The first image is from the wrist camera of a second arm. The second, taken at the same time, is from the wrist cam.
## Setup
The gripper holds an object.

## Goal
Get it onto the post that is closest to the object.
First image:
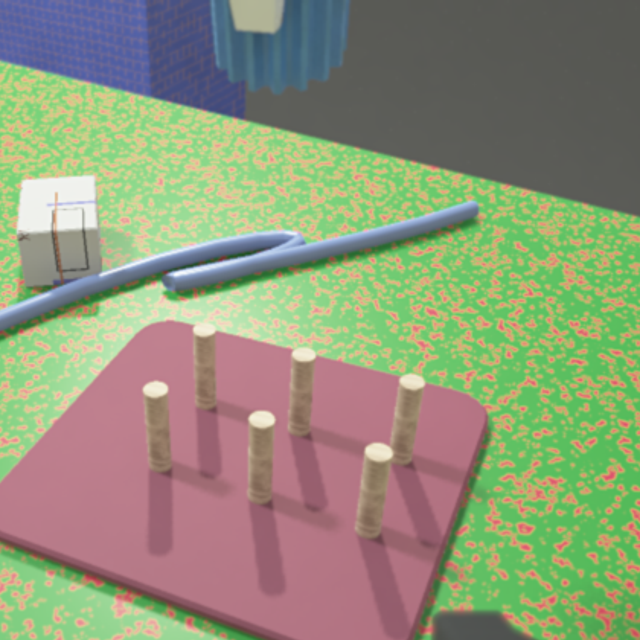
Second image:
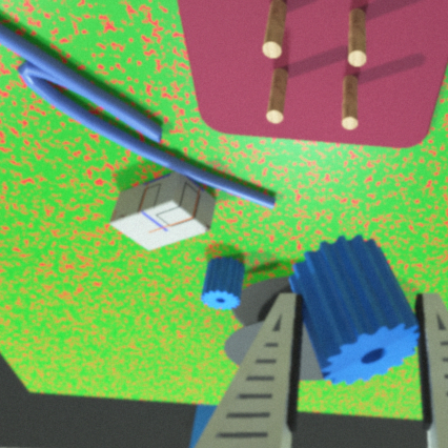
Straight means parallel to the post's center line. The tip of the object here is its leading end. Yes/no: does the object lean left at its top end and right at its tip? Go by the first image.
yes

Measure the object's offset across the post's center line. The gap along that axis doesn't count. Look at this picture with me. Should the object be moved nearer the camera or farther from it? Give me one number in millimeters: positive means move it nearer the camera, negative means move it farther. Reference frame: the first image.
+4.7 mm

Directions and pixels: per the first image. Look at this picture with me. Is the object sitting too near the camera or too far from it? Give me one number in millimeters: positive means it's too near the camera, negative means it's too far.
-4.7 mm

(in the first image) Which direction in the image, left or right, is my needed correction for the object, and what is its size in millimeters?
Left, 1.2 mm

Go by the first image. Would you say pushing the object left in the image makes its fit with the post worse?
No

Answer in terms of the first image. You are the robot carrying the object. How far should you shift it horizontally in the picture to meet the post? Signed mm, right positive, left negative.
-1.2 mm

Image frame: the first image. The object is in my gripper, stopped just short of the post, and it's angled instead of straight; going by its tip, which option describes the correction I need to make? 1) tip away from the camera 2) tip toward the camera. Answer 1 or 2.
2

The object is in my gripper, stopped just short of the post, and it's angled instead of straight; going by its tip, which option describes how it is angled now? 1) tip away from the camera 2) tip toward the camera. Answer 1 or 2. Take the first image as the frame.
1
